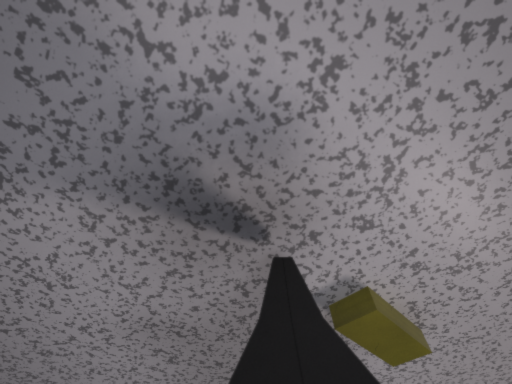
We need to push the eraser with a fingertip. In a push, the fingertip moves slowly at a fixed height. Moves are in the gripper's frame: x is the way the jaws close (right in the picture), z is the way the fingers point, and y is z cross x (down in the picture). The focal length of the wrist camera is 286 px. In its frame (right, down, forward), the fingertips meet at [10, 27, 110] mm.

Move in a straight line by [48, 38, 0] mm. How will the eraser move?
It slides, and turns clockwise by about 15° (seen from above).

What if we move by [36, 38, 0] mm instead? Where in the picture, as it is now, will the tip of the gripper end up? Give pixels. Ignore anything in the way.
[356, 314]

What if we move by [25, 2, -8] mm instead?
[353, 280]
